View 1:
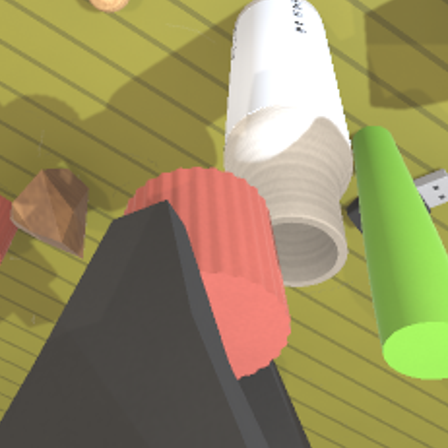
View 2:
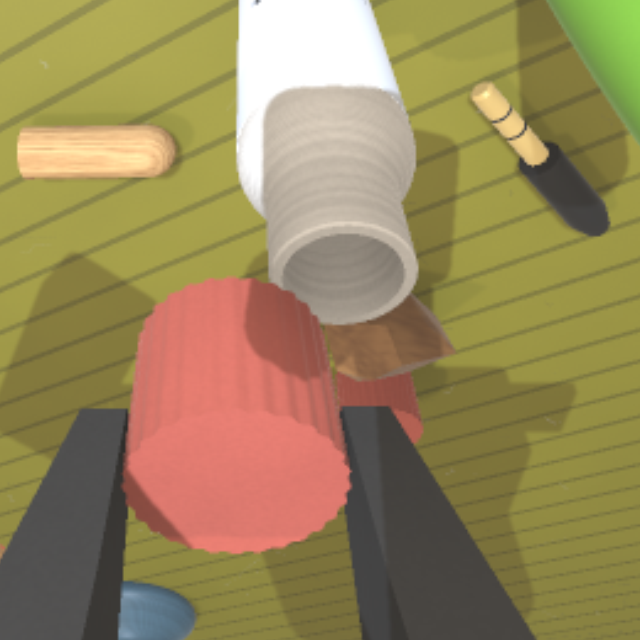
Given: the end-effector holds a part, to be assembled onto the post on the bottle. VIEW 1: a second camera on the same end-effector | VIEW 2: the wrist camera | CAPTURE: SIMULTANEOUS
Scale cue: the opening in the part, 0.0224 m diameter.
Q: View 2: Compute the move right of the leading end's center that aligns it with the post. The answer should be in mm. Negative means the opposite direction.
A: 16.5
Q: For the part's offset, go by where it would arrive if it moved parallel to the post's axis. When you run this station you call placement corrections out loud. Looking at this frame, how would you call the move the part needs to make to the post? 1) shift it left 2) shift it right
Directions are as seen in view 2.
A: 2
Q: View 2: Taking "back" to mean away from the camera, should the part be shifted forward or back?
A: forward
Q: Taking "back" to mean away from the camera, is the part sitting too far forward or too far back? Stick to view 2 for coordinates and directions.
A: too far back
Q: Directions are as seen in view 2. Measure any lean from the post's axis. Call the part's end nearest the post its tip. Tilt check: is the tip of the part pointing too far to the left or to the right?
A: left
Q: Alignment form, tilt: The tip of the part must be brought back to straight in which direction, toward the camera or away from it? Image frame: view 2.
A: The tip must be brought back 6.4° toward the camera.
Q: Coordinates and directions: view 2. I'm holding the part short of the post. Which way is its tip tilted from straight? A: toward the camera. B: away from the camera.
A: B
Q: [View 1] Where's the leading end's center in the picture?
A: (196, 223)
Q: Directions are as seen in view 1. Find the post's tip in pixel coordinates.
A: (293, 253)
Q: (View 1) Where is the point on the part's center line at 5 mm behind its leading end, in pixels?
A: (197, 243)
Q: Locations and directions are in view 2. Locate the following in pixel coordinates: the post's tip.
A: (342, 278)
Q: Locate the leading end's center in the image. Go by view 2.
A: (231, 348)
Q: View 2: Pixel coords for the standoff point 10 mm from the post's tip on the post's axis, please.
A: (351, 336)
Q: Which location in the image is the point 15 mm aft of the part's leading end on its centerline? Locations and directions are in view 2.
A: (234, 434)
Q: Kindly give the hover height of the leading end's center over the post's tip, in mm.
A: 1.8
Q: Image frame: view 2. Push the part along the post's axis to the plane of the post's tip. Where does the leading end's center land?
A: (231, 338)
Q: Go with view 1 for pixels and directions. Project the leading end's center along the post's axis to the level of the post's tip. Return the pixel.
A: (197, 216)
